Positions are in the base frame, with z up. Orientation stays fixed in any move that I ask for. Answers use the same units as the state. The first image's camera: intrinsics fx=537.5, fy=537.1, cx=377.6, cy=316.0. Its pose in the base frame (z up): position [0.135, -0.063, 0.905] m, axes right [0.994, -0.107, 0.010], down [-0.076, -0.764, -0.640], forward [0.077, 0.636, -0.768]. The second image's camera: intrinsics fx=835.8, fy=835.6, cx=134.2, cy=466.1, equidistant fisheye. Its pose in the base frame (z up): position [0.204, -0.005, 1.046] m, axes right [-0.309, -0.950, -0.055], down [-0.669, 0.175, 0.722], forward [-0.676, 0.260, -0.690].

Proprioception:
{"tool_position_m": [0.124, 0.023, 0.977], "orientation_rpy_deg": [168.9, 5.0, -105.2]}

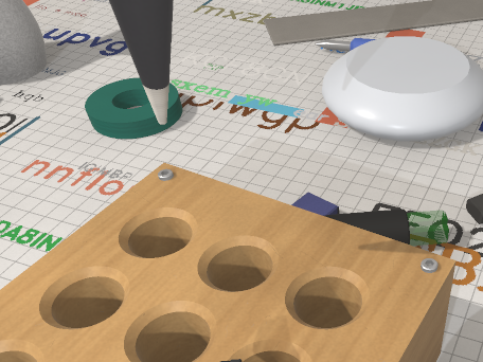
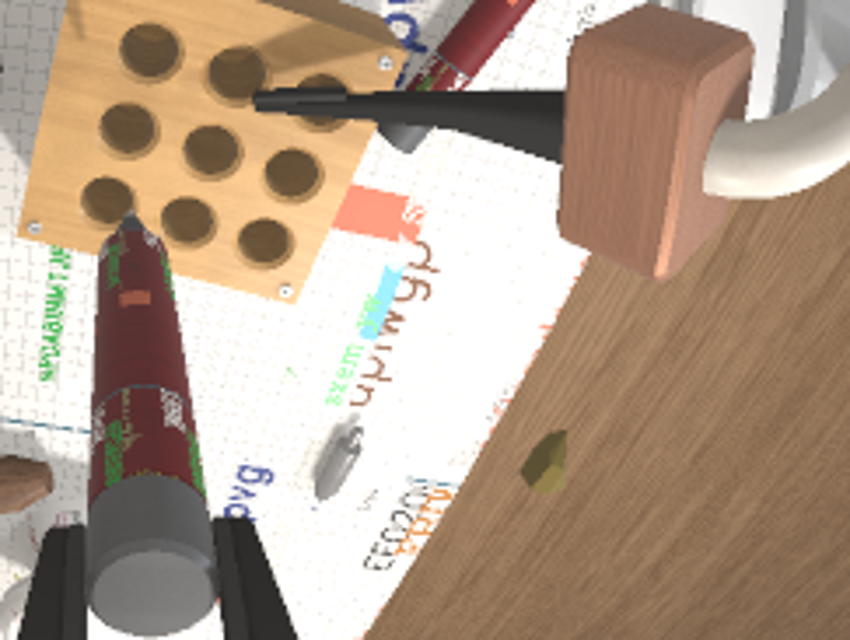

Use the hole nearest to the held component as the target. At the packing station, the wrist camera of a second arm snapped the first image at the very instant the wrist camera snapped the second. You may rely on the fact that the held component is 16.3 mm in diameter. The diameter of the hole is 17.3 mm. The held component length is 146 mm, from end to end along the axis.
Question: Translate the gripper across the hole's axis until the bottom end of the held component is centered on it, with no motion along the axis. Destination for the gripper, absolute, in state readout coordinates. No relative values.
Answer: [0.131, 0.025, 0.977]

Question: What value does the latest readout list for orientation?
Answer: [168.9, 5.0, -105.2]
